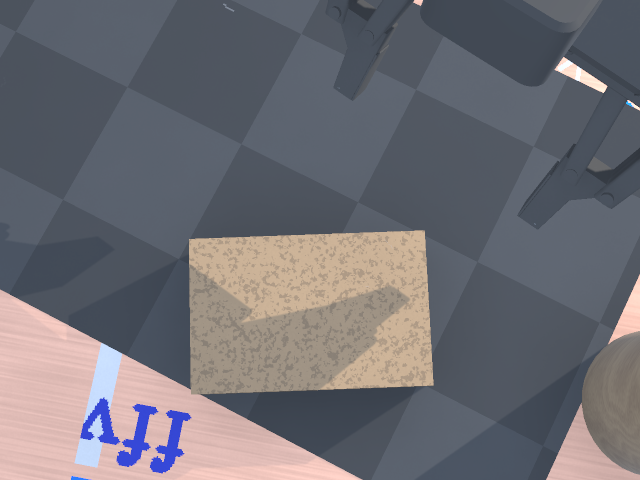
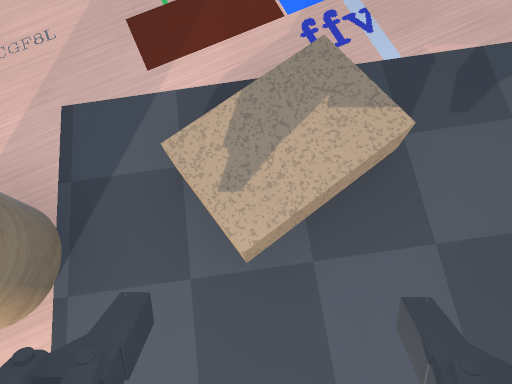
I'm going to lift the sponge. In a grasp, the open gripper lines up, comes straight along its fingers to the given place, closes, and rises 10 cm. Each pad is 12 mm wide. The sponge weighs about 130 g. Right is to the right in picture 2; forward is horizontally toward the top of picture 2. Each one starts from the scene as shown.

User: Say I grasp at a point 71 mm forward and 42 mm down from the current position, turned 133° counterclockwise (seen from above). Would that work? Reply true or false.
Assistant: true

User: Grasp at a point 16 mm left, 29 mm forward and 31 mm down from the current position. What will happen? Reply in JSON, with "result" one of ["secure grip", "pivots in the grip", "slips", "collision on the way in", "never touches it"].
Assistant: {"result": "slips"}

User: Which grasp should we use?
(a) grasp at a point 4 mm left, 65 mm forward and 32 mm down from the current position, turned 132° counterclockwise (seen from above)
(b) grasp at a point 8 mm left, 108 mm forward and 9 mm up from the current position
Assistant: (a)

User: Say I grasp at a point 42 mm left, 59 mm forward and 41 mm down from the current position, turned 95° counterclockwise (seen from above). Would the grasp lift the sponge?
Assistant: No

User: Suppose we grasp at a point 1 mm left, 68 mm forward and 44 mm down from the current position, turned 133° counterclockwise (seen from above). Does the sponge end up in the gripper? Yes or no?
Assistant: Yes

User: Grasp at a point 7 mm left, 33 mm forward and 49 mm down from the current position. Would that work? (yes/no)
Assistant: no
